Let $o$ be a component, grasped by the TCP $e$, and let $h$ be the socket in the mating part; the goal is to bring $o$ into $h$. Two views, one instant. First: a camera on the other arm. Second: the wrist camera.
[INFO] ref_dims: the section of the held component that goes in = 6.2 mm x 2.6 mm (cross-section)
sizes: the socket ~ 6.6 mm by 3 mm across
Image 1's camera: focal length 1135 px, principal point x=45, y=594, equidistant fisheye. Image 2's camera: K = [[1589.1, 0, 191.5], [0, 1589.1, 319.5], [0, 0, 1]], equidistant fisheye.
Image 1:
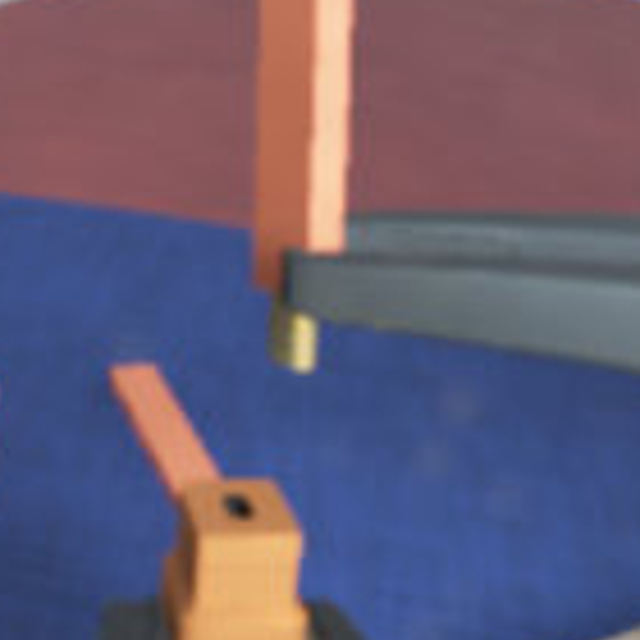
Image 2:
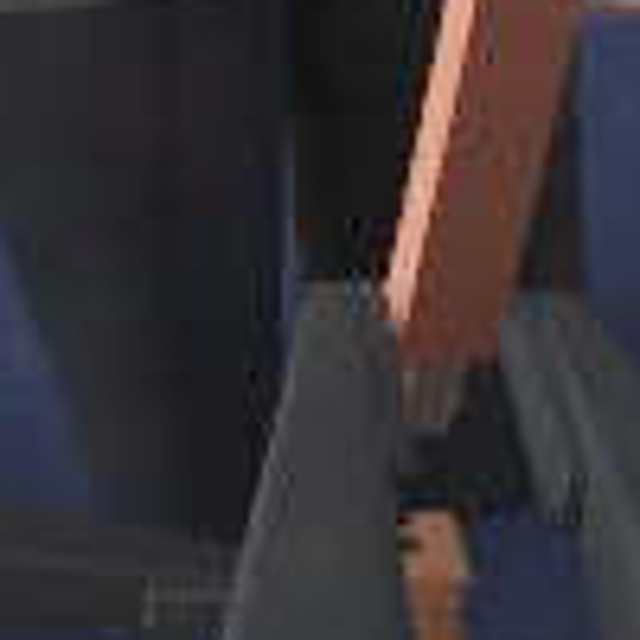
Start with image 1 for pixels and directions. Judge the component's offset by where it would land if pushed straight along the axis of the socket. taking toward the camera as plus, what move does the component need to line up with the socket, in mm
+1 mm
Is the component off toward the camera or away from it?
away
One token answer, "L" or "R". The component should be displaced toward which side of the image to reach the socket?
L
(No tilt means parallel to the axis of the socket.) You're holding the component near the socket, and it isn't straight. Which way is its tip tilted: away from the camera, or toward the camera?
toward
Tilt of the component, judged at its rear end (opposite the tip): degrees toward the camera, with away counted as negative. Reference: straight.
-4°
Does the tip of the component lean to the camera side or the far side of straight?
It leans to the camera side, by 4°.
